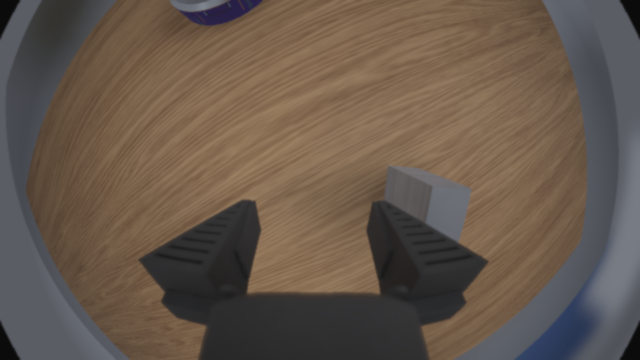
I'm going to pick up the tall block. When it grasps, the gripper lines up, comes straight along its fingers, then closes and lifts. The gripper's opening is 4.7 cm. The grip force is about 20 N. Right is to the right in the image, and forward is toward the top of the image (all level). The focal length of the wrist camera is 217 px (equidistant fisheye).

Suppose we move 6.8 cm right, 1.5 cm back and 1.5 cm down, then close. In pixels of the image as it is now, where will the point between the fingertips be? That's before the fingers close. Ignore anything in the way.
[434, 226]

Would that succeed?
Yes.

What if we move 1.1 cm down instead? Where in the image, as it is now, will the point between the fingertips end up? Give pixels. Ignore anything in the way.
[313, 207]

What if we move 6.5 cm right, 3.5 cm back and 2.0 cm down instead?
[420, 253]
